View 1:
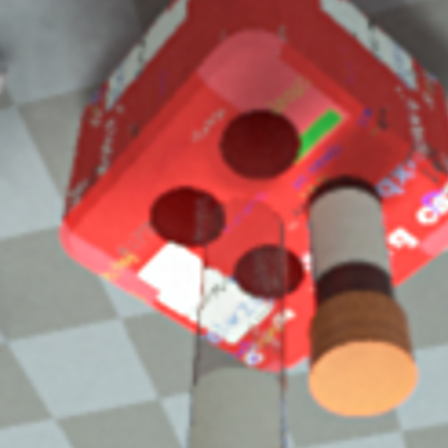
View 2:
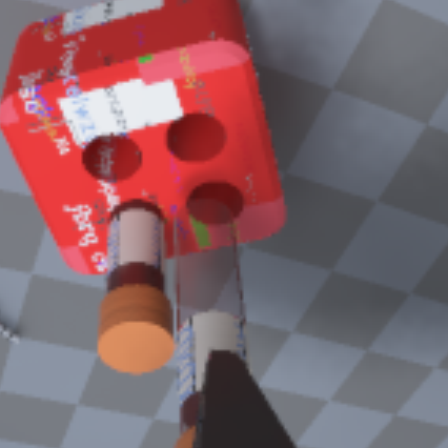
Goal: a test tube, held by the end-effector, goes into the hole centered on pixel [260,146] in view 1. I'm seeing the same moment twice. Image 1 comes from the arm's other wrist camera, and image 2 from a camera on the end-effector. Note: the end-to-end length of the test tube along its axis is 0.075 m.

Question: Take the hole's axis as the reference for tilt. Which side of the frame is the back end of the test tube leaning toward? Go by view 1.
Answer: Left
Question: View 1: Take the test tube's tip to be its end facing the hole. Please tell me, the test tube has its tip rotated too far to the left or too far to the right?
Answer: Too far to the right.
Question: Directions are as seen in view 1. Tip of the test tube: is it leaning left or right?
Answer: Right.
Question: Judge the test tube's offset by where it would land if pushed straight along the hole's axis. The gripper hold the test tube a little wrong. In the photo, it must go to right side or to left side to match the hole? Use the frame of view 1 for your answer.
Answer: Right side
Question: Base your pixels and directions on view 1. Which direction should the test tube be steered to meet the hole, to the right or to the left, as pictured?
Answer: It should be steered to the right.
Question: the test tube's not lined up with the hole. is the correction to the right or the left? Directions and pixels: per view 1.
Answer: to the right
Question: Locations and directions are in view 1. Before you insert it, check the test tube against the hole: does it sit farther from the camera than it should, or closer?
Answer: Farther
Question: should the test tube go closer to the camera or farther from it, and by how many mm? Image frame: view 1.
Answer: closer to the camera, 6.3 mm
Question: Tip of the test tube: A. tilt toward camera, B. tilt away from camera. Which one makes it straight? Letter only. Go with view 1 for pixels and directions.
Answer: B
